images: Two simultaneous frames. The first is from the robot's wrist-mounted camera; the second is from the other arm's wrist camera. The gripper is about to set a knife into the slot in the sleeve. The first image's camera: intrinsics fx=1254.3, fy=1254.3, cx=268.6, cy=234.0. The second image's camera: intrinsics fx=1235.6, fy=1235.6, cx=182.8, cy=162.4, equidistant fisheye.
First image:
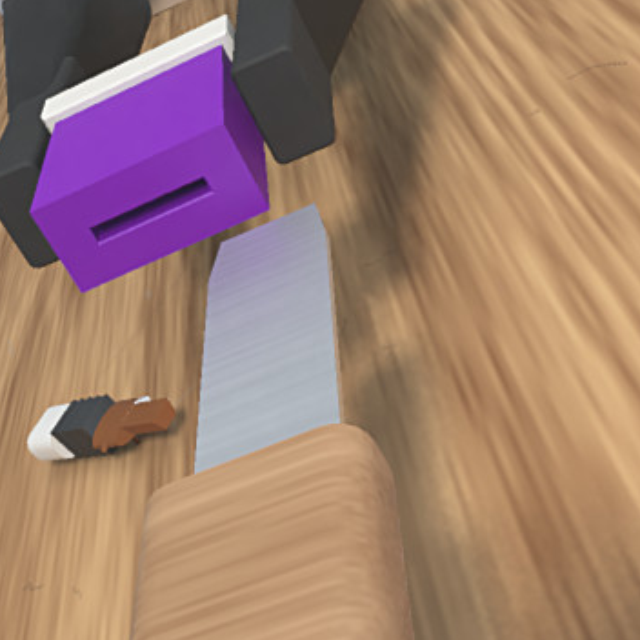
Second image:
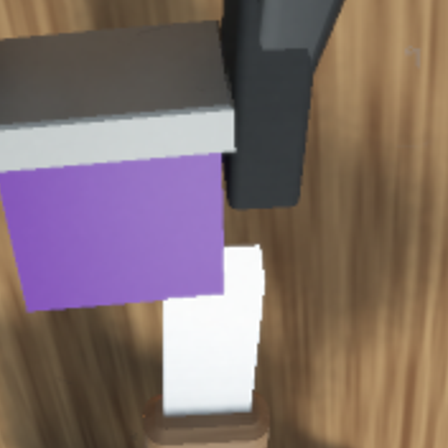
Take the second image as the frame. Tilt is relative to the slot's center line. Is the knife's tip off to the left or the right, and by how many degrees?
The right, 3°

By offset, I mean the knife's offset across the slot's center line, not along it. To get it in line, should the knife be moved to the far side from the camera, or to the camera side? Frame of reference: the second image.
To the camera side, 6 mm.

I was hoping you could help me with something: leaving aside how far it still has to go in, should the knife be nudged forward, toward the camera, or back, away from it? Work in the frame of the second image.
forward

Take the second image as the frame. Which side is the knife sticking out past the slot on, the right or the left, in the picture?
right

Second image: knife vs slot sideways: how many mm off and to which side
13 mm, right
